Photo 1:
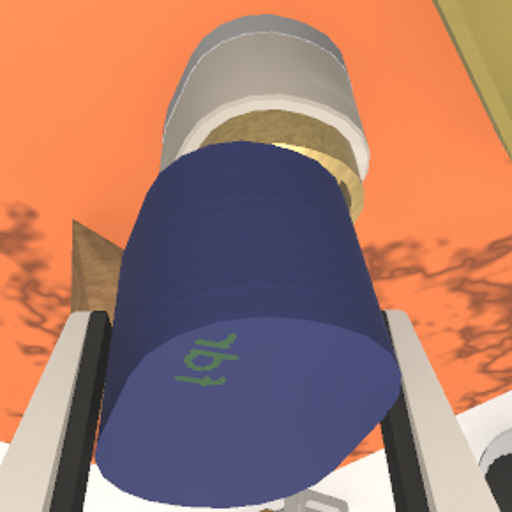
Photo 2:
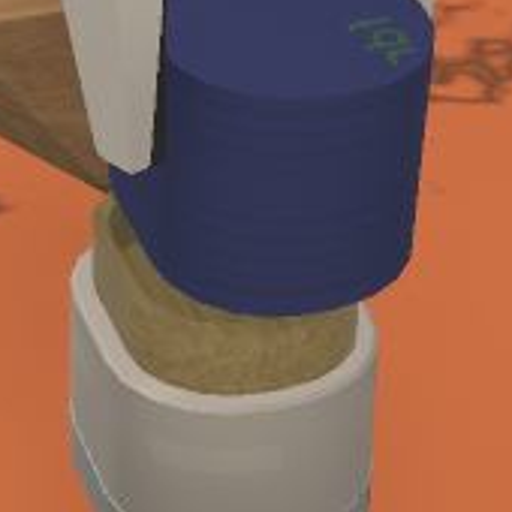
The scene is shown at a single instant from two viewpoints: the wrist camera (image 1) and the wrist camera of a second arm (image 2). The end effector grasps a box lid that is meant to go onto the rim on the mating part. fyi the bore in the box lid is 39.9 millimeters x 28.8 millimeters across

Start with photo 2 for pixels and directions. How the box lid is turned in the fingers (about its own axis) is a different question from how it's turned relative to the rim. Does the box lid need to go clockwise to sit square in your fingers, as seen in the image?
No

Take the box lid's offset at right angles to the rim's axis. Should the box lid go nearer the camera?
Yes

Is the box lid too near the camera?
No

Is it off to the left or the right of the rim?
right

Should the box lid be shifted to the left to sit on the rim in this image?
Yes

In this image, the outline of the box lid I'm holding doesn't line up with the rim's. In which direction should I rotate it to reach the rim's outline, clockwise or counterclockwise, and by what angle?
Clockwise, 2°.

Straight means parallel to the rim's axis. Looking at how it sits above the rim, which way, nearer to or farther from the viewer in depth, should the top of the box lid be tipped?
Away from the viewer

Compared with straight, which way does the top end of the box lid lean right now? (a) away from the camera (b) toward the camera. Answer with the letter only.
b
